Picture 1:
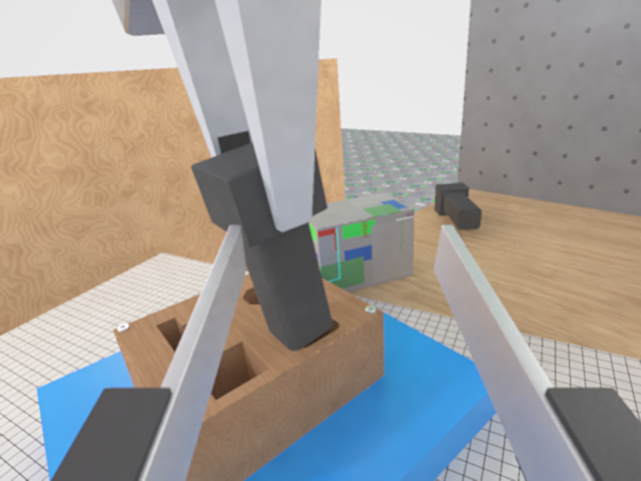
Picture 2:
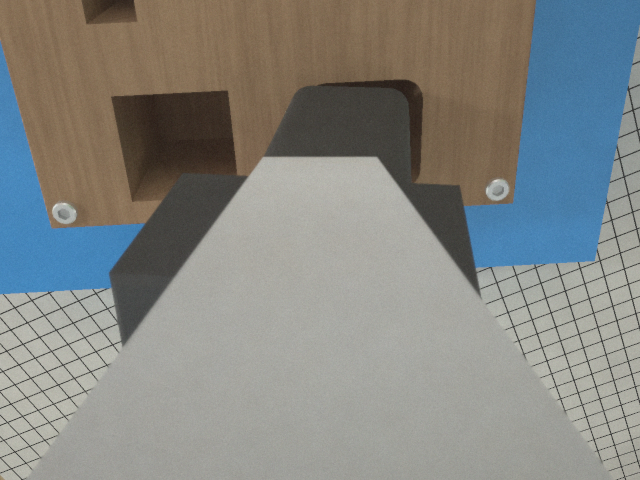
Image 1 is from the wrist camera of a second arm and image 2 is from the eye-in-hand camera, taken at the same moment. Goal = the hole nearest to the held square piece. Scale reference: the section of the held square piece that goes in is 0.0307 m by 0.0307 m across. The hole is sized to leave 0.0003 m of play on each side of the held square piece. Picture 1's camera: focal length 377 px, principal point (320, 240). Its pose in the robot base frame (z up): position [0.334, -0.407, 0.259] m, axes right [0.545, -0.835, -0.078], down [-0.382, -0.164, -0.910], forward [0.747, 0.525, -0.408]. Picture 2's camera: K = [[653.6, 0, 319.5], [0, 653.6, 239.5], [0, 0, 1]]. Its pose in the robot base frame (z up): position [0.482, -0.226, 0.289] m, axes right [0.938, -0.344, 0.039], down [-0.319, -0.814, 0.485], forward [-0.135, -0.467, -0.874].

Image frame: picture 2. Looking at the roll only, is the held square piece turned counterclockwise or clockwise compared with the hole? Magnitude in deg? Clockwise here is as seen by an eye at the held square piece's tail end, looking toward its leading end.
clockwise, 2°
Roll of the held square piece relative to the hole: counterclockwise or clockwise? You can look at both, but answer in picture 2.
clockwise
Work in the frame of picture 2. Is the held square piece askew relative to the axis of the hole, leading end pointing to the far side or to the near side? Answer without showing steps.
far side
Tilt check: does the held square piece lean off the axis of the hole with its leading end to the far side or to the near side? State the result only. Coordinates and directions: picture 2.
far side
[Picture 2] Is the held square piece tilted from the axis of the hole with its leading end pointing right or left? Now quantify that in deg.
right, 8°
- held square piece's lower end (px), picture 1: (300, 326)
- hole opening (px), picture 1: (306, 325)
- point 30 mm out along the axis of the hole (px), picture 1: (301, 282)
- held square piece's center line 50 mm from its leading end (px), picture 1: (279, 254)
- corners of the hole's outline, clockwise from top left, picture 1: (270, 325), (311, 304), (343, 325), (300, 351)
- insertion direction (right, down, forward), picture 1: [0.08, 0.91, 0.41]
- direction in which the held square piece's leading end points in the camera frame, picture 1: [0.20, 0.86, 0.48]
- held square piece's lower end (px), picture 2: (348, 143)
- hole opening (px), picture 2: (364, 138)
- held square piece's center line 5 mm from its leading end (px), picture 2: (347, 150)
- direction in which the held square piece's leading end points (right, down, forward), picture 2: [0.11, -0.48, 0.87]
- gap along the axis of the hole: 2 mm
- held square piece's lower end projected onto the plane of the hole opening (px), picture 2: (348, 140)
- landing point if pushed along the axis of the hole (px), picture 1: (300, 329)
